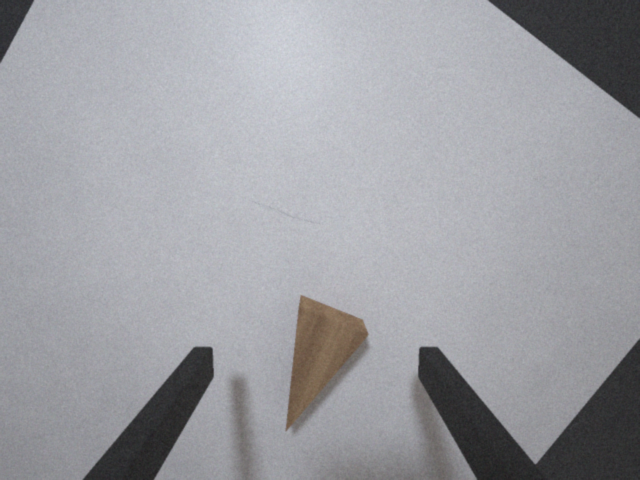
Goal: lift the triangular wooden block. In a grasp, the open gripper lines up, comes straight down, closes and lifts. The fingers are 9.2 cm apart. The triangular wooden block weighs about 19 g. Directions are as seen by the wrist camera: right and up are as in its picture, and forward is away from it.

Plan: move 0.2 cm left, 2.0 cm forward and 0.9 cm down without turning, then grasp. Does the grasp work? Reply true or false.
false
